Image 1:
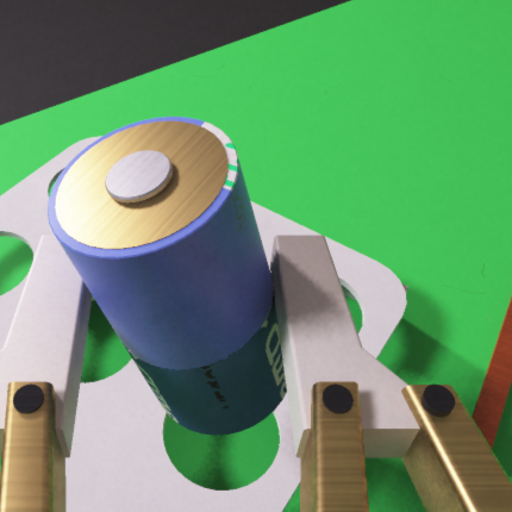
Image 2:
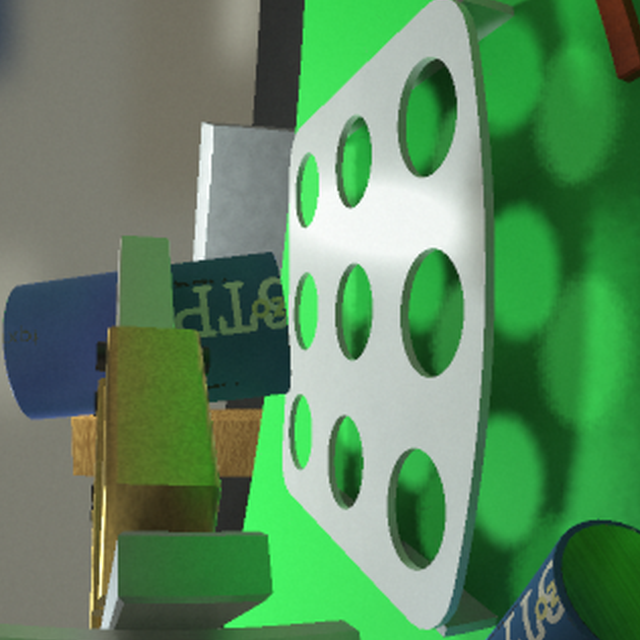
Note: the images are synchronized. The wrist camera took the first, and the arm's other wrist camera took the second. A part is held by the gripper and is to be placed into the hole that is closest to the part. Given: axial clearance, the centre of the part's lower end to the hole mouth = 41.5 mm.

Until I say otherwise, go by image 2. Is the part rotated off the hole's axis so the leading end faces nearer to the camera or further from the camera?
nearer
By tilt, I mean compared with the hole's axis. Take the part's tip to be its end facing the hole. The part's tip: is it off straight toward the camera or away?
Toward, by 10°.
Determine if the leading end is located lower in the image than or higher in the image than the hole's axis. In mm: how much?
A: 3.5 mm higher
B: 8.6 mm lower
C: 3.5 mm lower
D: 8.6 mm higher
C
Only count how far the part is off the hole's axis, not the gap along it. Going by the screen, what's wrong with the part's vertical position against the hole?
It's low
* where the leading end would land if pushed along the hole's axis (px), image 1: (222, 445)
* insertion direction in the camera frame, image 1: [0.05, 0.73, 0.68]
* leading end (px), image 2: (280, 322)
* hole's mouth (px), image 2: (429, 312)
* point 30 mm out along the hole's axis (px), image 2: (322, 308)
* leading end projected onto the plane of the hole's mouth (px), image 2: (434, 326)
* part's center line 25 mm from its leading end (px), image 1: (195, 304)
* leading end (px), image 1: (222, 366)
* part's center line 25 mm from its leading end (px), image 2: (173, 335)
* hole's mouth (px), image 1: (221, 429)
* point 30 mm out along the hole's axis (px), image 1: (220, 374)
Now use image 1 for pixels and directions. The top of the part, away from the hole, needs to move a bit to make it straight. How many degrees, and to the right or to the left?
13° to the right
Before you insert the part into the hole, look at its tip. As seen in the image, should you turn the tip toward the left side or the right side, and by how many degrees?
The left side, 13 degrees
